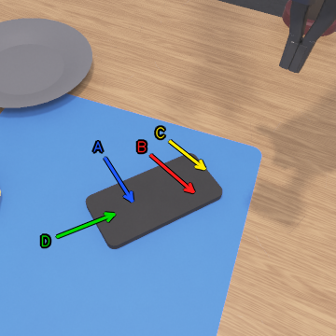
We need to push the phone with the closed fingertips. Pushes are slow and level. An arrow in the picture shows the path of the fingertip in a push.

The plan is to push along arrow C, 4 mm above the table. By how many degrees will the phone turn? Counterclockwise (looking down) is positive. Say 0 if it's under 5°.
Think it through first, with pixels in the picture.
The push goes from (170, 141) to (204, 168).
In the picture, it goes mostly right.
The center of mass is at (154, 197).
The push's line passes above the center of mass.
Pushing right, above the center of mass, turns it clockwise.
Answer: -21
